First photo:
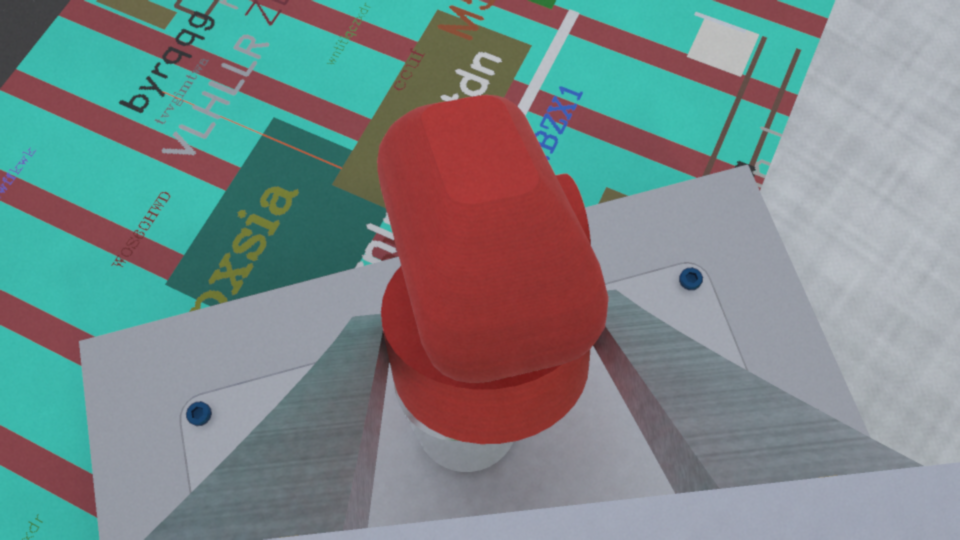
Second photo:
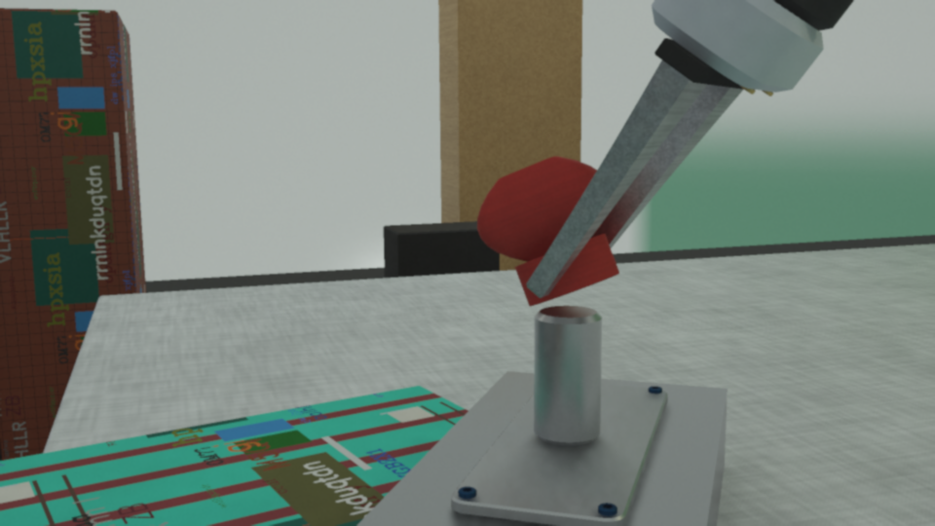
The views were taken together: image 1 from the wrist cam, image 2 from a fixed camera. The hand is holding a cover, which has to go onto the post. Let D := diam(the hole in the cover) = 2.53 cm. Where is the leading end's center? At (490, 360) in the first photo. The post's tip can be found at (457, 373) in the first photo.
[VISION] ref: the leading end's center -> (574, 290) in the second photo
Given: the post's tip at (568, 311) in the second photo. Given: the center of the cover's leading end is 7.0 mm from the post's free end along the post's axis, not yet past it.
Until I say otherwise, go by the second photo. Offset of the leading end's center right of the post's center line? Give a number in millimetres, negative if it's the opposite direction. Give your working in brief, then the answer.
Leading end at (574, 290), post at (568, 311)
Gap along the axis ≈ 7.0 mm
Pushed straight on, it lands at (574, 308)
Its miss has a component of 6.0 px right
Scale that way ≈ 2.69 px/mm
Offset = 6.0 / 2.69 = 2.2 mm
So: 2.2
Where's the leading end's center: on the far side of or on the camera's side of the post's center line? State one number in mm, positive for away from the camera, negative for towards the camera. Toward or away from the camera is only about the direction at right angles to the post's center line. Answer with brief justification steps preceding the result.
The second photo: leading end at (574, 290), post at (568, 311)
The first photo: leading end at (490, 360), post at (457, 373)
Let g be the gap along the axis, d the offset away from the second photo's camera, and s the offset to the right in the second photo
s ≈ 2.2 mm
In the second photo it looks 8.1 mm out along the axis: 0.98 g + 0.21 d = 8.1
In the first photo it looks 6.3 mm across the axis (right is positive): 0.96 d + 0.27 s = 6.3
Solving: g = 7.0 mm, d = 5.9 mm
So: 5.9
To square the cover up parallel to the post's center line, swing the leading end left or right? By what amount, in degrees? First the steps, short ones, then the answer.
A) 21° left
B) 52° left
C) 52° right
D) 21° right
Leading end at (574, 290)
30 mm back along its center line: (546, 215)
If it were straight, that would be at (575, 210)
The difference has a component of 29.0 px left
At about 2.69 px/mm, that's 29.0 / 2.69 = 10.8 mm
Its back end leans asin(10.8 / 30) = 21° that way, so its leading end points right
So: A
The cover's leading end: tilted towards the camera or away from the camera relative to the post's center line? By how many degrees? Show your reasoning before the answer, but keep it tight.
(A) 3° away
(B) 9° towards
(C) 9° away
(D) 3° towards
If it were straight, the cover would be seen about 79° from end-on
It's seen about 88° from end-on
Its back end leans 88 - 79 = 9° away from the camera, so its leading end points towards the camera
So: B
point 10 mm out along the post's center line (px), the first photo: (455, 359)
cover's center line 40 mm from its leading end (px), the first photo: (480, 194)
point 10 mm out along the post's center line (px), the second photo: (568, 284)
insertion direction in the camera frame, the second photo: [0.01, 0.99, 0.16]
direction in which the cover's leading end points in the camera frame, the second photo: [0.35, 0.94, -0.04]
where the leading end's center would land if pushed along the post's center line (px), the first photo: (490, 369)
